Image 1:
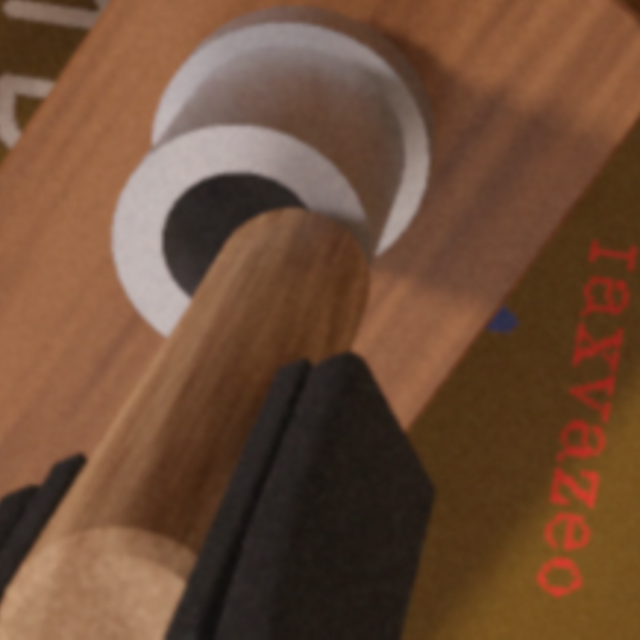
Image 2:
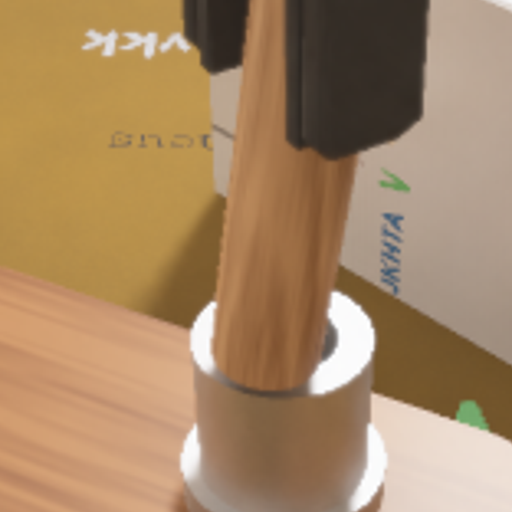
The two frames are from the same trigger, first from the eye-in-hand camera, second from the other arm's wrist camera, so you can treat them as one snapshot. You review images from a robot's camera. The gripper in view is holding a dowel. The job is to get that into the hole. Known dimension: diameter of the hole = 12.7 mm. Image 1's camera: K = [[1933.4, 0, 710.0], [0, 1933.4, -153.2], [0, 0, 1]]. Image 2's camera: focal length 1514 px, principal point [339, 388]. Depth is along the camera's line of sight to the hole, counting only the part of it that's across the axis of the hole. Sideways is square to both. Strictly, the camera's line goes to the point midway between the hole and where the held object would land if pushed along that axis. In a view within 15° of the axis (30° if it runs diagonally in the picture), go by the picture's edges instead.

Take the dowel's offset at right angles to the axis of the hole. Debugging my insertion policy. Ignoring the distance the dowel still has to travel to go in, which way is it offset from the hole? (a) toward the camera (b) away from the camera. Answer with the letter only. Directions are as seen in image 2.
a
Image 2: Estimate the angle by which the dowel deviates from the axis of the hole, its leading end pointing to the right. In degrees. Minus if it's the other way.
-7
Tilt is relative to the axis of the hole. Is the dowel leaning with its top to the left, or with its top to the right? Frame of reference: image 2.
Top to the right
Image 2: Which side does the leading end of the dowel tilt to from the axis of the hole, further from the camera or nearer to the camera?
further
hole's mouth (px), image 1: [241, 246]
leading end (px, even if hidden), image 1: [294, 279]
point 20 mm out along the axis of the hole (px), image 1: [174, 372]
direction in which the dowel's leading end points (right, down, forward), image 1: [-0.05, -0.11, 0.99]
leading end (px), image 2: [264, 358]
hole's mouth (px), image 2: [282, 337]
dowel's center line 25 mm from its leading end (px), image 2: [293, 169]
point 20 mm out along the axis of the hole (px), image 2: [281, 187]
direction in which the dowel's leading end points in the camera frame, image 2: [-0.15, 0.72, 0.68]
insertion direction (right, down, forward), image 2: [-0.02, 0.75, 0.67]
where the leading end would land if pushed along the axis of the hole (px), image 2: [264, 364]
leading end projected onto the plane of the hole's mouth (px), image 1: [297, 275]
